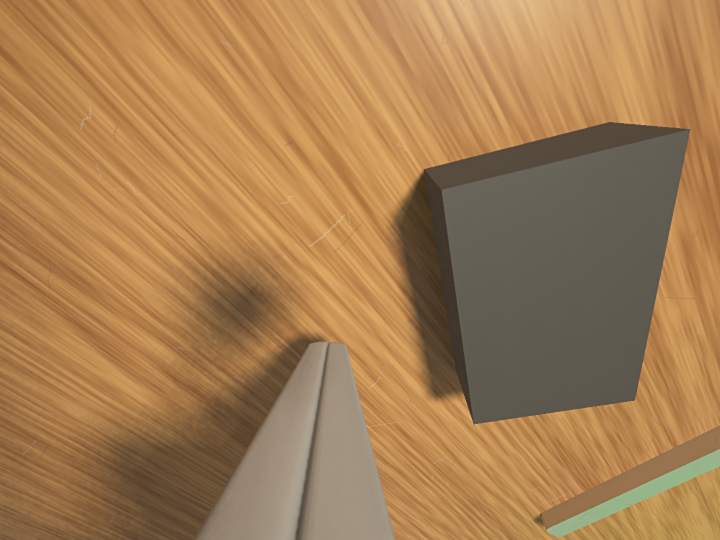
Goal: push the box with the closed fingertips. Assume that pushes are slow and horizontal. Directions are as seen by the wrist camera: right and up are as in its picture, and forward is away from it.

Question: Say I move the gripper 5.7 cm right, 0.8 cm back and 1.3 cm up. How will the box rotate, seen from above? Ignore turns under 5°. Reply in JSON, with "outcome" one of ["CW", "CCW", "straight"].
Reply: {"outcome": "straight"}

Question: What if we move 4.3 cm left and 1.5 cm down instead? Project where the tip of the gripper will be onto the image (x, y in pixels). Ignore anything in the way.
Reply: (200, 392)
